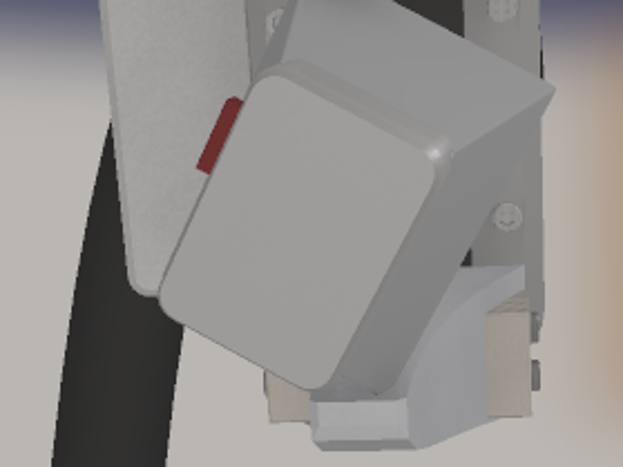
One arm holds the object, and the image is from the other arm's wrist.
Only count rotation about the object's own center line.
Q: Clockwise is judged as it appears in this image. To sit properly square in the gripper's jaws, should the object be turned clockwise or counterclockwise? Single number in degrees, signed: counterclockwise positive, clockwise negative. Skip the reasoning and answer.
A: 30
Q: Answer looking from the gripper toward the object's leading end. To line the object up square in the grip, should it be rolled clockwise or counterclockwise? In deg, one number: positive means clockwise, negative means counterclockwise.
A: 30
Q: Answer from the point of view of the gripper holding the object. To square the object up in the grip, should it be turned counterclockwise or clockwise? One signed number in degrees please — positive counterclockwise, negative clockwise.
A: -30
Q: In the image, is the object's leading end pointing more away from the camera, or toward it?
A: toward
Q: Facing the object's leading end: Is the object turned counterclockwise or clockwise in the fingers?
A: clockwise
